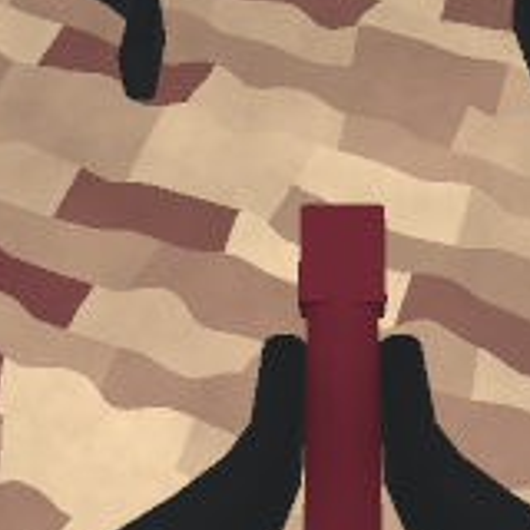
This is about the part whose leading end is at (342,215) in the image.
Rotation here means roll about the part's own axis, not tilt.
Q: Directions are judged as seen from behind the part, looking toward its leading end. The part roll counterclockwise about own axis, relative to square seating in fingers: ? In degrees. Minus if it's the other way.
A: 0
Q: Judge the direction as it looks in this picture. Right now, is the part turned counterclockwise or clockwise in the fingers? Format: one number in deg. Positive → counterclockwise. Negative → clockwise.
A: 0
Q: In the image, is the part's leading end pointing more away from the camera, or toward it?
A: Away
